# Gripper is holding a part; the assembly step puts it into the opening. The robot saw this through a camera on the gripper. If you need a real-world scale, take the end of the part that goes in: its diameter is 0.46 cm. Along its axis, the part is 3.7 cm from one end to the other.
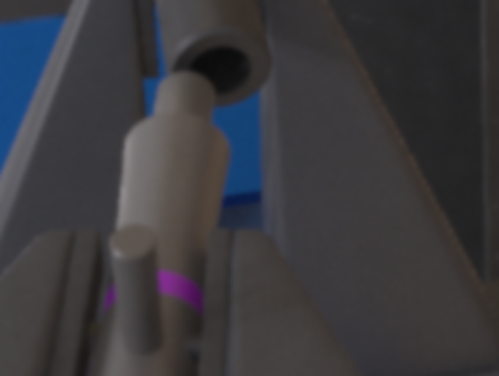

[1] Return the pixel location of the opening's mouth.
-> (220, 71)
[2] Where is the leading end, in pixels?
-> (186, 92)
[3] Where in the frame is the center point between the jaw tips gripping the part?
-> (156, 246)
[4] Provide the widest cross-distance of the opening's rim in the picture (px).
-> 65 px
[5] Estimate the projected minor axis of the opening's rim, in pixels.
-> 49 px
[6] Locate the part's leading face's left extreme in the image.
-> (158, 94)
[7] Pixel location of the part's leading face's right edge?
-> (214, 91)
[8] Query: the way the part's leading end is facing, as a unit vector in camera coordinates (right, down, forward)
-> [-0.02, -0.60, 0.80]
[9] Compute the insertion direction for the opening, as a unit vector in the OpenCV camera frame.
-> [-0.22, -0.60, 0.77]
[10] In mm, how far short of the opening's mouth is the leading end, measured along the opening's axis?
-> 1.1 mm
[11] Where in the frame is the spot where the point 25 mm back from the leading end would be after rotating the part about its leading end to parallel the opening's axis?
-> (228, 346)
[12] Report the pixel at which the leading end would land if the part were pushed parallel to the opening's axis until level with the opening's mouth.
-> (185, 84)
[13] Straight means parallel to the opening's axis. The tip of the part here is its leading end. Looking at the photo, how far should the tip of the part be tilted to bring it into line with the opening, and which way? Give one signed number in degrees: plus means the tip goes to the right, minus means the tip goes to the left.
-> -11°
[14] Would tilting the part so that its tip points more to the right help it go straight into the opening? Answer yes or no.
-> no
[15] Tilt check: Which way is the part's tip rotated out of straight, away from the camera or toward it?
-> The tip is rotated 2° away from the camera.
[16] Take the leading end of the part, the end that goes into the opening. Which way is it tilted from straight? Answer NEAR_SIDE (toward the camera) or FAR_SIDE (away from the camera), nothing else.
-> FAR_SIDE
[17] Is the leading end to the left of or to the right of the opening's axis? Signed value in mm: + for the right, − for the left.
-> -3.0
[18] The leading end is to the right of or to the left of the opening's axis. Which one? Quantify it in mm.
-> left, 3.0 mm
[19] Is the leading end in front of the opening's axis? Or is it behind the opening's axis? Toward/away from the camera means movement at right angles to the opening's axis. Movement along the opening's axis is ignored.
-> behind
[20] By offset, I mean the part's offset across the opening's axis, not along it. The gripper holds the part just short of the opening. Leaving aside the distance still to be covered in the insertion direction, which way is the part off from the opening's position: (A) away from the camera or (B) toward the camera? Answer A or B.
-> A
